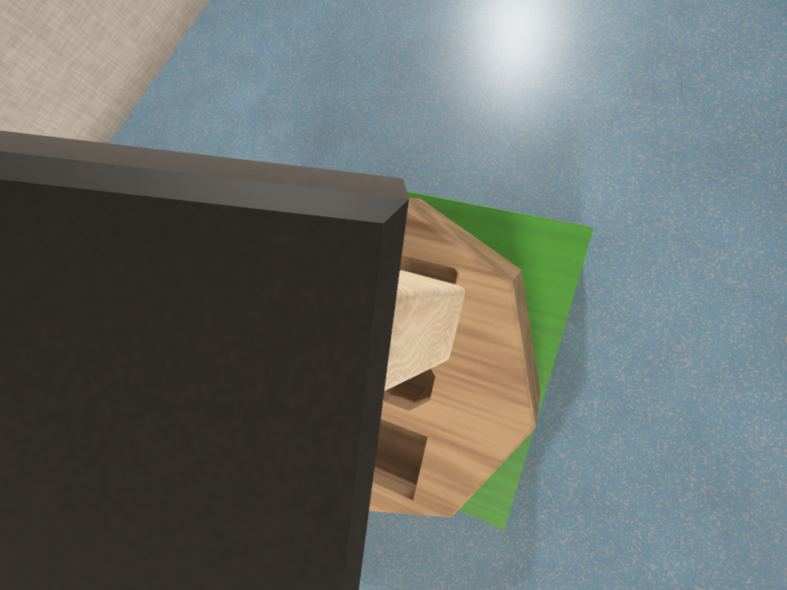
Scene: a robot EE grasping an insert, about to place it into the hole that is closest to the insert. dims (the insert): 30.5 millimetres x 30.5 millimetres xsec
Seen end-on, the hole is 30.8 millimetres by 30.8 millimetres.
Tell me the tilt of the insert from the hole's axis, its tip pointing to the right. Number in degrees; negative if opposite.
6
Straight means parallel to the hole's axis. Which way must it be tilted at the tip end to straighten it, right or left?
left
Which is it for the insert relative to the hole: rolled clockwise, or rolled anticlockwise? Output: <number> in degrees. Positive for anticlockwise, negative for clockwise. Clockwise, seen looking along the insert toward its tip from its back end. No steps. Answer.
1
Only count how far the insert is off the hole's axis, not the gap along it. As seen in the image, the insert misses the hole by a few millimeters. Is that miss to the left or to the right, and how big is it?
To the right, 11.2 mm
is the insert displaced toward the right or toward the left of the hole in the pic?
toward the right
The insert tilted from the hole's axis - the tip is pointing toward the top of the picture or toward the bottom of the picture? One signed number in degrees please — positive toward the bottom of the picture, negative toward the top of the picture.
8
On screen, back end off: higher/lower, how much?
Higher, 8°
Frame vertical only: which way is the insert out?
Toward the bottom
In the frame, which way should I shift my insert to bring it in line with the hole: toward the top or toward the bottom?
top
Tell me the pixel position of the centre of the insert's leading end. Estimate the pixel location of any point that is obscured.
(422, 314)
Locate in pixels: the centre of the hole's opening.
(420, 292)
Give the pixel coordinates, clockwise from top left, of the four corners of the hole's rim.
(396, 254), (458, 269), (444, 332), (385, 314)
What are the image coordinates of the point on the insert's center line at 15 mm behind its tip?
(407, 317)
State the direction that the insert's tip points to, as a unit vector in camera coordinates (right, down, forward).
[0.45, -0.02, 0.89]
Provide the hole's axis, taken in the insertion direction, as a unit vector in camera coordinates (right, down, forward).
[0.37, -0.16, 0.92]
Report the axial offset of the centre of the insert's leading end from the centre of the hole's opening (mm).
31.3 mm
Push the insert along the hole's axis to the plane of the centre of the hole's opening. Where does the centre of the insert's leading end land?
(442, 300)
